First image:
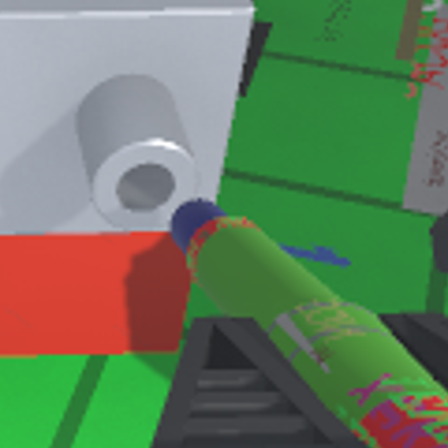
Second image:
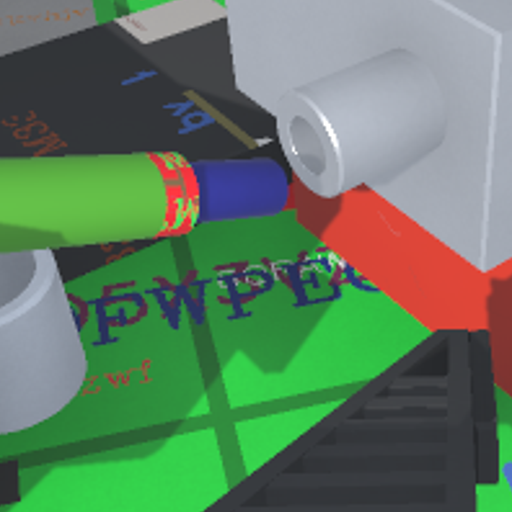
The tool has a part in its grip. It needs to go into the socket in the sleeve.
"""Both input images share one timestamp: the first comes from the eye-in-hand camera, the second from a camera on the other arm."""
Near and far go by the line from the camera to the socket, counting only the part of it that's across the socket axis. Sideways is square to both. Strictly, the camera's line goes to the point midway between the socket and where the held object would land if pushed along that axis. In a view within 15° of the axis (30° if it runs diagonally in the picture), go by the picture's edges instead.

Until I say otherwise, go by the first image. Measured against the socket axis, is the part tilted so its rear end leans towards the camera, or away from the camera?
towards
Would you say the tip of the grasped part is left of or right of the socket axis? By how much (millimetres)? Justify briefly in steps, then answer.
Tip at (195, 224), socket at (145, 188)
Gap along the axis ≈ 8.5 mm
Pushed straight in, it lands at (182, 184)
Its miss has a component of 36.5 px right
Scale that way ≈ 8.07 px/mm
Offset = 36.5 / 8.07 = 4.5 mm
Answer: right, 4.5 mm
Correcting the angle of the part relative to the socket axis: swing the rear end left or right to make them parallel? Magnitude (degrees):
left, 9 degrees
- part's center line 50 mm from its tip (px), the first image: (347, 377)
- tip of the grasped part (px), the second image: (270, 187)
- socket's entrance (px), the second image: (306, 146)
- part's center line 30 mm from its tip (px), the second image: (21, 204)
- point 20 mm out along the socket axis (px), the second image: (163, 208)
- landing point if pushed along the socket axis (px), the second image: (329, 160)
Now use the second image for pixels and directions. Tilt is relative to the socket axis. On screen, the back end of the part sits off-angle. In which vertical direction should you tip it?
Down
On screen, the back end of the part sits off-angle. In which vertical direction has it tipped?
Up
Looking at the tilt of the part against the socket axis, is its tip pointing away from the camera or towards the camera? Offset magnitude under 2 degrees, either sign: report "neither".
away
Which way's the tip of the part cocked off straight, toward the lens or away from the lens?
Away
